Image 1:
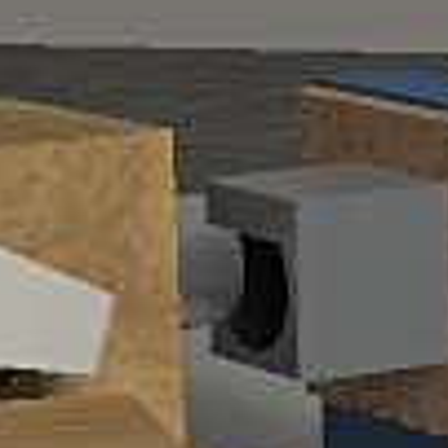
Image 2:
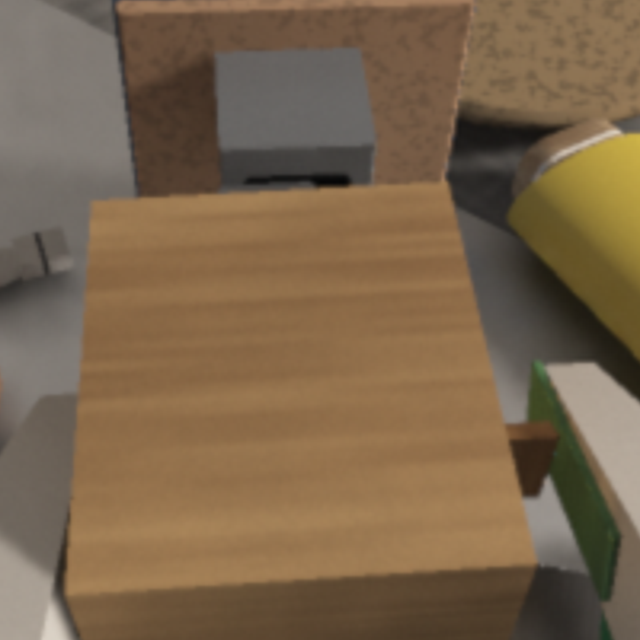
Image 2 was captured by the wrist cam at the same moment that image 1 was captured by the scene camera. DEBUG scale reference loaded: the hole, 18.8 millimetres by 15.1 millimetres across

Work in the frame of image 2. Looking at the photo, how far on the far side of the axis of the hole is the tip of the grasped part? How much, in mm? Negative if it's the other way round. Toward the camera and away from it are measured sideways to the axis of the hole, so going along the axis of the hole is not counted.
-2.6

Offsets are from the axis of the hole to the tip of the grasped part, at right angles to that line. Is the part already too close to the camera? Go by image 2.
Yes

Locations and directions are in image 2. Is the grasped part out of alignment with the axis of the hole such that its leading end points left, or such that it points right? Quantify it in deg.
0.0 degrees
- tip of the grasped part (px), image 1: [213, 259]
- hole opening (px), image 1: [251, 279]
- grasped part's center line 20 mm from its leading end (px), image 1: [75, 276]
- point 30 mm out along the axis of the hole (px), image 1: [42, 306]
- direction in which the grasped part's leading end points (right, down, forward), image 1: [0.85, -0.08, 0.52]
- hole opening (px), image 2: [296, 201]
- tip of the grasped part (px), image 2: [266, 205]
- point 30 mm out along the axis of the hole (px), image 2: [312, 355]
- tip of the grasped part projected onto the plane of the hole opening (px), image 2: [265, 192]
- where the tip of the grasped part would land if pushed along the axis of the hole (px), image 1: [232, 257]

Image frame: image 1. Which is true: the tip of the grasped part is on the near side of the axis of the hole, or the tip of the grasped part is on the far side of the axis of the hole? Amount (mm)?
far side, 4.4 mm

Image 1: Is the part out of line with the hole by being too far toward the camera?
No
